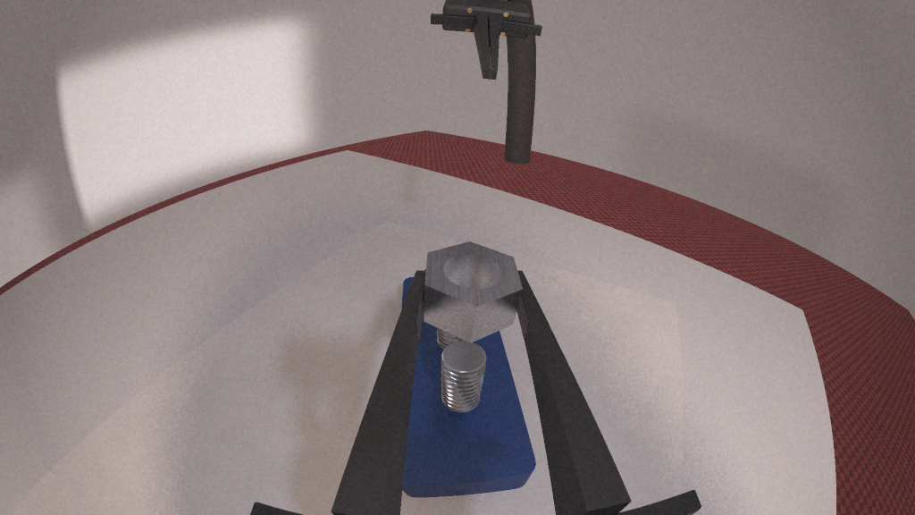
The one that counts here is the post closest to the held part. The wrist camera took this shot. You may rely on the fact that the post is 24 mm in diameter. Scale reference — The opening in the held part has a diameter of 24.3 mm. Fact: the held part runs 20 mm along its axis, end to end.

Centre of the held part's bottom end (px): (467, 306)
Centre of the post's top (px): (464, 355)
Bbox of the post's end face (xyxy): [443, 340, 484, 371]
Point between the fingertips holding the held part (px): (469, 277)
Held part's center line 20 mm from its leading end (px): (472, 270)
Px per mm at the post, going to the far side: 1.4
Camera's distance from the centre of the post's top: 17.4 cm
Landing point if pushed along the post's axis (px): (463, 357)
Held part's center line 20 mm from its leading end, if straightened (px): (470, 268)
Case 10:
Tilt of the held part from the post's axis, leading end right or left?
Left
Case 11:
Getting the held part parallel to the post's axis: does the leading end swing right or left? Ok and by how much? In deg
Right, 2.7°
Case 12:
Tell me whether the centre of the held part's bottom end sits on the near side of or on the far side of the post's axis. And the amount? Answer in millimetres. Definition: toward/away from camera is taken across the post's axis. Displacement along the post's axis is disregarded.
Near side, 1.4 mm
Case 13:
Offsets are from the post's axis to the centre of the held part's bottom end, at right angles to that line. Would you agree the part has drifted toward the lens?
Yes
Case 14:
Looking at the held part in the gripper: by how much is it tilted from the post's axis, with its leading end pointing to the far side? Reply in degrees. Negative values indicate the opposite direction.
3.5
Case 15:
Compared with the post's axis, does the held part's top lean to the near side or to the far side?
Near side
